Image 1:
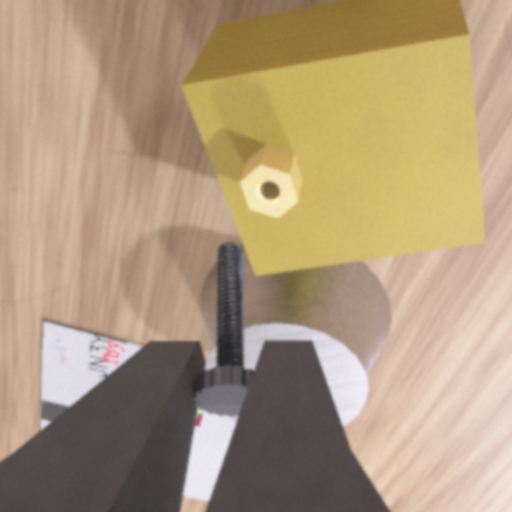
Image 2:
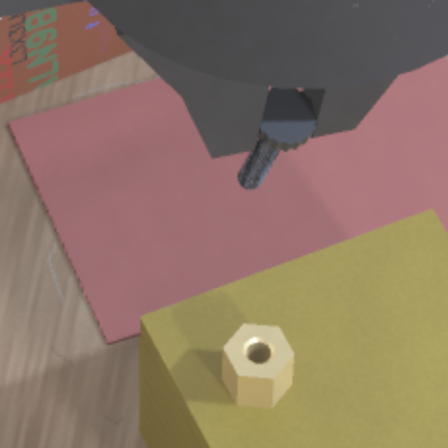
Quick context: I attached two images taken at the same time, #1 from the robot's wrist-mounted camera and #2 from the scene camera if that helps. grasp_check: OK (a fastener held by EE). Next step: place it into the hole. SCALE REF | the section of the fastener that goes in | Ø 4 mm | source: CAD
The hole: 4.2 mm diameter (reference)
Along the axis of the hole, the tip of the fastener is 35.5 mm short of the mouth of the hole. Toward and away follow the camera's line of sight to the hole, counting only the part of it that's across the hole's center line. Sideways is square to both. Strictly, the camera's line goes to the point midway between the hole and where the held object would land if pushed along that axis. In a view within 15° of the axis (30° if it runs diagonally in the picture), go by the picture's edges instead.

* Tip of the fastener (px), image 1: (230, 249)
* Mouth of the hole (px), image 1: (269, 192)
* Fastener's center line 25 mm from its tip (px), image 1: (230, 391)
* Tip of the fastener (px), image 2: (249, 179)
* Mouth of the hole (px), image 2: (258, 351)
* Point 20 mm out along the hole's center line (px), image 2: (263, 283)
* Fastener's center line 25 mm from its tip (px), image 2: (284, 118)
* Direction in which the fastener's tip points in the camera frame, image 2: [-0.23, 0.25, 0.94]
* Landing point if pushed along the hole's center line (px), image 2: (242, 304)
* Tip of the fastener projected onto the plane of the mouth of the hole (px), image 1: (261, 146)
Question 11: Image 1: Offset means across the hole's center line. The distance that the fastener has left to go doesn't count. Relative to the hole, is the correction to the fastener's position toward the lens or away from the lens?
Away from the lens
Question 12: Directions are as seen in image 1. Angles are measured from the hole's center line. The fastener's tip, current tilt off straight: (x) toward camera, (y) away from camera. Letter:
x
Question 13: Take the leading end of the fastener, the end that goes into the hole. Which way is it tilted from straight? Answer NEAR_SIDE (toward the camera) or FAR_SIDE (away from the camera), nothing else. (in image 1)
NEAR_SIDE
